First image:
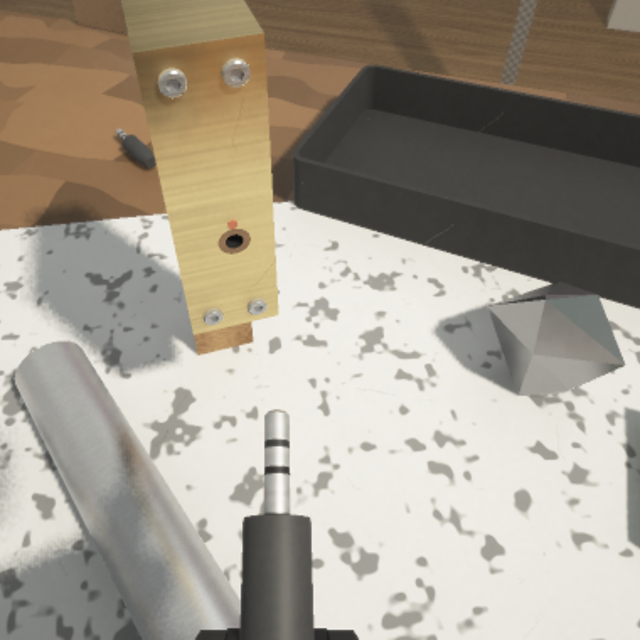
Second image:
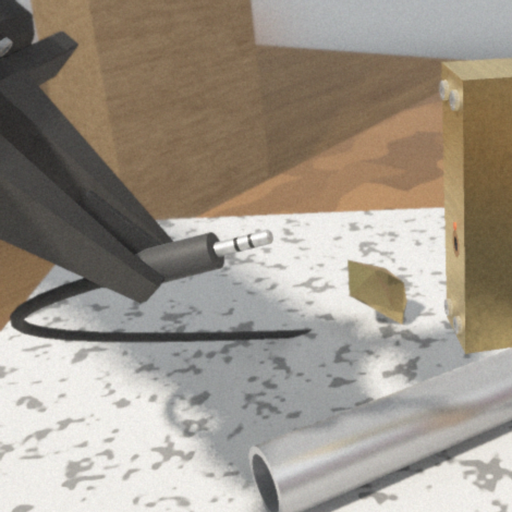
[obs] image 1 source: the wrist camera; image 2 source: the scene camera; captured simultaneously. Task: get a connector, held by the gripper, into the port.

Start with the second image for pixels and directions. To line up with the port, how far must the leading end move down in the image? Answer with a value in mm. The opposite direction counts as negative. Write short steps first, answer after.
Leading end at (271, 235), port at (455, 244)
Gap along the axis ≈ 43.3 mm
Pushed straight in, it lands at (453, 217)
Its miss has a component of 26.4 px up in the image
Scale that way ≈ 4.12 px/mm
Offset = 26.4 / 4.12 = 6.4 mm
Answer: 6.4
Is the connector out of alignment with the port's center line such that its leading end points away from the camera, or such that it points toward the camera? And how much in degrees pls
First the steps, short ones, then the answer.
If it were straight, the connector would be seen about 90° from end-on
It's seen about 110° from end-on
Its rear end leans 110 - 90 = 20° away from the camera, so its leading end points toward the camera
Answer: toward, 20°
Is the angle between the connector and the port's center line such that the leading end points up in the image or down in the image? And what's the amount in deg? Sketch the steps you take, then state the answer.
Leading end at (271, 235)
20 mm back along its center line: (192, 256)
If it were straight, that would be at (181, 244)
The difference has a component of 12.2 px down in the image
At about 4.33 px/mm, that's 12.2 / 4.33 = 2.8 mm
Its rear end leans asin(2.8 / 20) = 8° that way, so its leading end points up in the image
Answer: up, 8°
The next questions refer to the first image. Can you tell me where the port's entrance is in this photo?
(234, 241)
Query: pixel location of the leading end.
(277, 411)
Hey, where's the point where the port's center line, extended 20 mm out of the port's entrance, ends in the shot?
(258, 314)
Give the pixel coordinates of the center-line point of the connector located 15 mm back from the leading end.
(277, 526)
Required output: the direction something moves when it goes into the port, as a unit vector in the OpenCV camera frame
[-0.26, -0.67, 0.70]
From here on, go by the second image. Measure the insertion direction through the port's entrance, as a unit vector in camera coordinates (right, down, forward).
[0.97, -0.11, 0.22]
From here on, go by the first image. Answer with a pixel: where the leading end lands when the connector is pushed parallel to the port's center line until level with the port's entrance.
(218, 222)
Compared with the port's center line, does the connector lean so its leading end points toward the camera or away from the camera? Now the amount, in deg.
toward, 14°
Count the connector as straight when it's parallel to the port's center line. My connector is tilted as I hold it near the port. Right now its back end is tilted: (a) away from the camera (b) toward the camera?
a
